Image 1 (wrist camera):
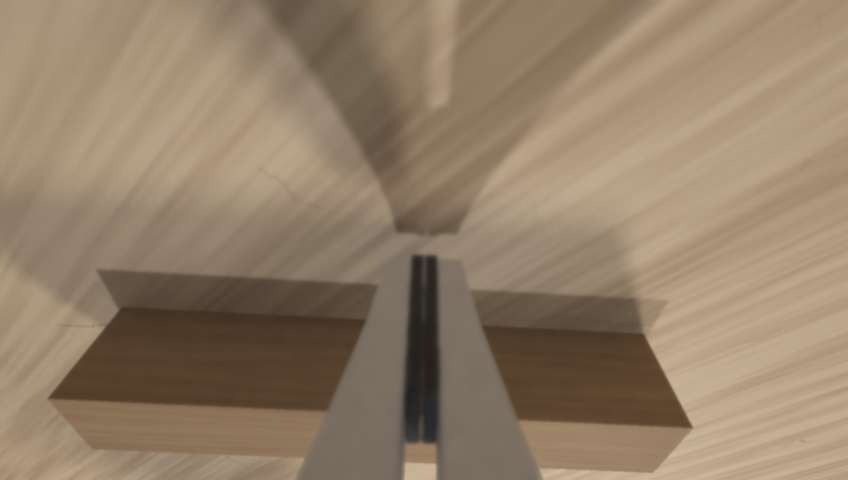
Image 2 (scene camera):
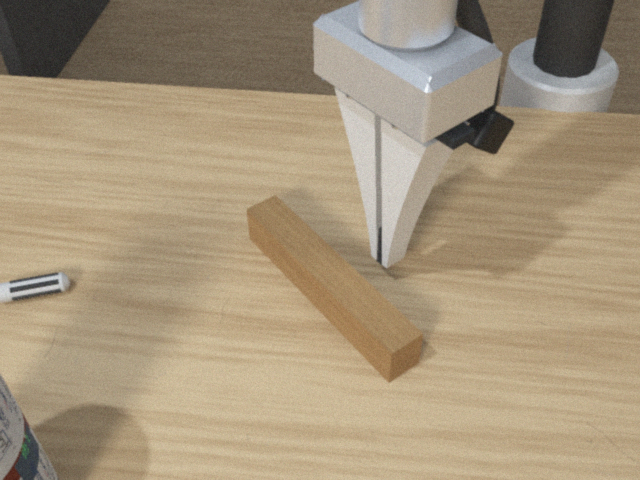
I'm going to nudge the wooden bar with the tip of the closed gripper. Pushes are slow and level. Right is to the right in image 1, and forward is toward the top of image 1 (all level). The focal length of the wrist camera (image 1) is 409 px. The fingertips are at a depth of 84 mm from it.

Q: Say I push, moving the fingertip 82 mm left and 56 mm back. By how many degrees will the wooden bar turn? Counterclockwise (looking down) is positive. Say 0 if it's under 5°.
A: 22

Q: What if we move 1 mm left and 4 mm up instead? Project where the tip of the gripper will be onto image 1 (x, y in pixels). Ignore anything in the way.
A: (417, 294)

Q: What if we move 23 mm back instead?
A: (424, 352)
